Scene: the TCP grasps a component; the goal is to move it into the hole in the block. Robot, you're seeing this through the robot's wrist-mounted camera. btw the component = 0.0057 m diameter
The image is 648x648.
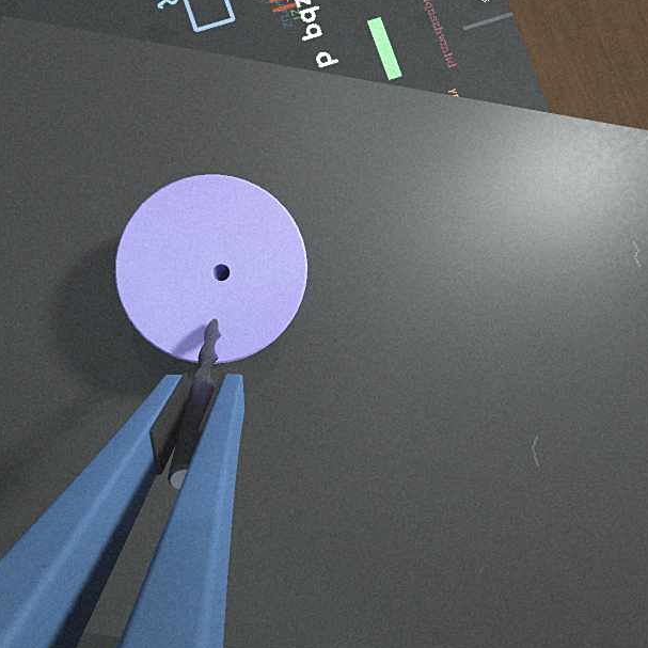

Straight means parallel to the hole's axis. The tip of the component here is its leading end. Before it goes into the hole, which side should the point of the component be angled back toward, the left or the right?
It should be angled back toward the right.
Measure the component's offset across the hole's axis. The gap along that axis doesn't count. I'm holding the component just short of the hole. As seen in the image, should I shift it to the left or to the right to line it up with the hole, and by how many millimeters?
To the right, 1.5 mm
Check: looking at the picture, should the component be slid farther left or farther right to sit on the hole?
Farther right
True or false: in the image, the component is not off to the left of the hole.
False
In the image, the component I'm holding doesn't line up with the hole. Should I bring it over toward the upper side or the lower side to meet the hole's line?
upper
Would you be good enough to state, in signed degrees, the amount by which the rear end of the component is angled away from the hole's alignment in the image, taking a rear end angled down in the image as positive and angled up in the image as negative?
+22°
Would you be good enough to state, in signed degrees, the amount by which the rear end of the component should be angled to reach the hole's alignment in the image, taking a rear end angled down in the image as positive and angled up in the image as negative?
-22°
